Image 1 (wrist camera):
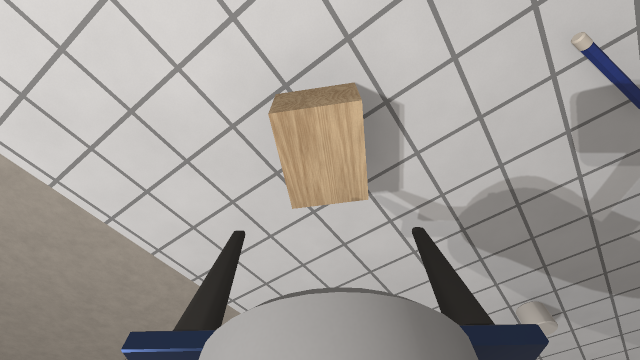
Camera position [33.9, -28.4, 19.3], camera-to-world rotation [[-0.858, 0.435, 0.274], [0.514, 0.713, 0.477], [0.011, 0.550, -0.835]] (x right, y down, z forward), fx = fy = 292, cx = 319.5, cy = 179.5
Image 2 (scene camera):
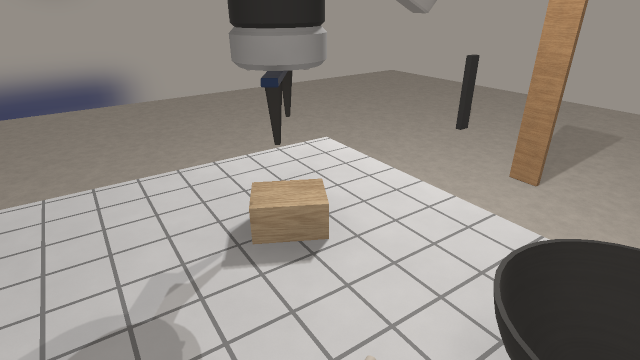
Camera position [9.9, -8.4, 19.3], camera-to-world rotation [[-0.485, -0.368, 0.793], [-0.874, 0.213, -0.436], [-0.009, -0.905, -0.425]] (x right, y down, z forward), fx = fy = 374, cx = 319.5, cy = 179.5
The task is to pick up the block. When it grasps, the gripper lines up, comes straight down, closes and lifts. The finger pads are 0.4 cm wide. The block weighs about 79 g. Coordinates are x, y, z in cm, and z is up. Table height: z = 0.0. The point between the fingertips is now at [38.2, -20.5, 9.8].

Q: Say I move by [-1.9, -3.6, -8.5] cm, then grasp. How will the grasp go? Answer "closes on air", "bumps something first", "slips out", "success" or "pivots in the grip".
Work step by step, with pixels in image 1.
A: Open fingertips: [260, 85] and [381, 83]
Their height above the table: 1.2 cm
Way in: clear.
The fingers overlap it by 2.4 cm from their tips.
They meet a corner or a slope.
That's too steep for friction to hold.
Answer: slips out
